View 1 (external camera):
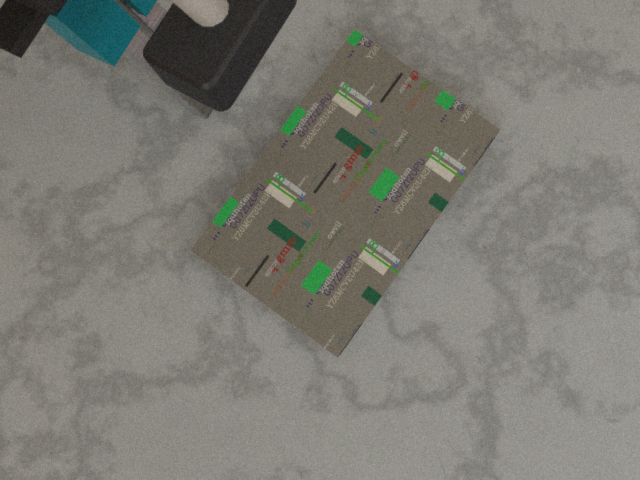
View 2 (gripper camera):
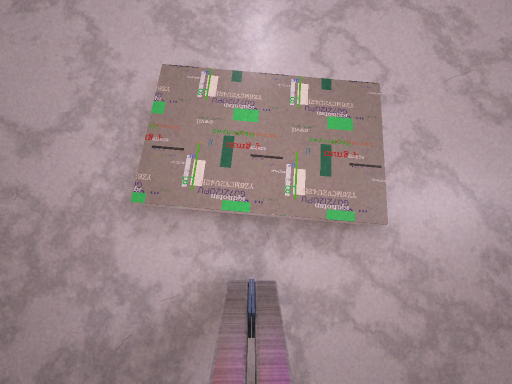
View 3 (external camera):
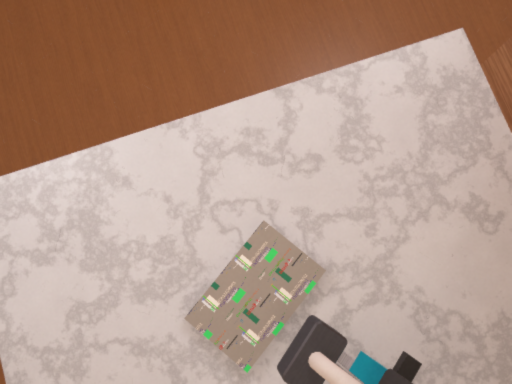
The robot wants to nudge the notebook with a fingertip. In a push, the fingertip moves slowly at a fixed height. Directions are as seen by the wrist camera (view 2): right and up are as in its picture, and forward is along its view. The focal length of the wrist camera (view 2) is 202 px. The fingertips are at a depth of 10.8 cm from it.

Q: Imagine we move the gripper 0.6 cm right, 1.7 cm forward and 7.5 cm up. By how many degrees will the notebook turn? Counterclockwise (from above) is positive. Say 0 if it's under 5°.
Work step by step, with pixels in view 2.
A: The push goes from [251, 290] to [262, 155].
In view 2, it goes mostly up.
The center of mass is at [265, 142].
The push's line passes through the center of mass.
Pushing up, through the center of mass, slides it with almost no turn.
Answer: 0

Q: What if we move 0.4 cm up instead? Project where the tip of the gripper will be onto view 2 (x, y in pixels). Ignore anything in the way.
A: [252, 282]
